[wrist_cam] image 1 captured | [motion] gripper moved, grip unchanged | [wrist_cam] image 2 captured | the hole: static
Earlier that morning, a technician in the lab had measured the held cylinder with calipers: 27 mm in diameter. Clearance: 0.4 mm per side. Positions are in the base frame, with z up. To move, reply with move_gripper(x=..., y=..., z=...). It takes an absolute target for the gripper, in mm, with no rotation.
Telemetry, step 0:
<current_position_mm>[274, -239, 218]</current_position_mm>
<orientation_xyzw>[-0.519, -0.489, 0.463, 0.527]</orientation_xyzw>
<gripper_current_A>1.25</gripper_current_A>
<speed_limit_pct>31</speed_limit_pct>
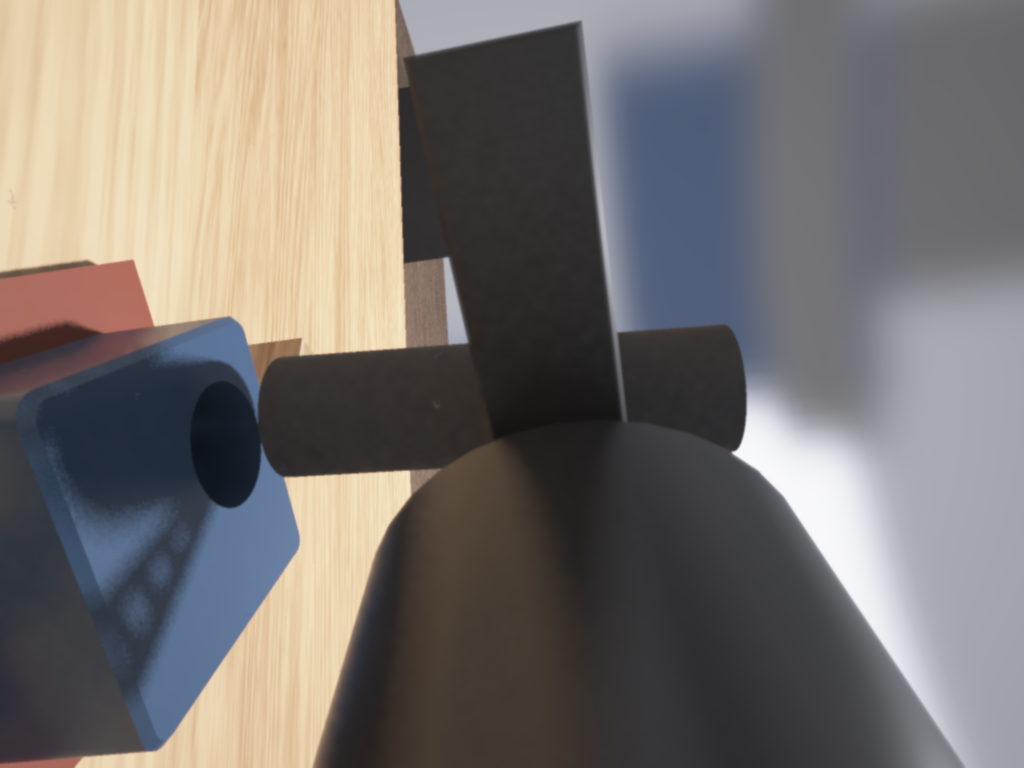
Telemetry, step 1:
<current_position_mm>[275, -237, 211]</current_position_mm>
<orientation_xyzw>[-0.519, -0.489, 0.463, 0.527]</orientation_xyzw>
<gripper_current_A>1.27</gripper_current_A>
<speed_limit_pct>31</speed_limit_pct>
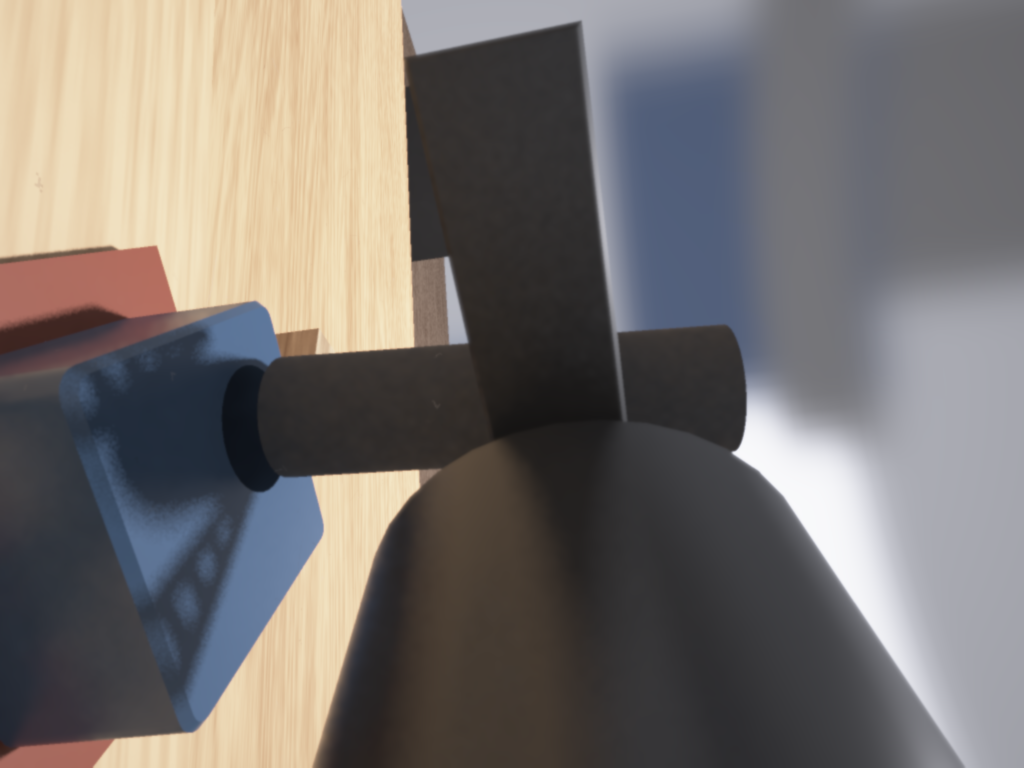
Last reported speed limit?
31%
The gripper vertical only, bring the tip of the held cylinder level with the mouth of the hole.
move_gripper(x=275, y=-237, z=206)
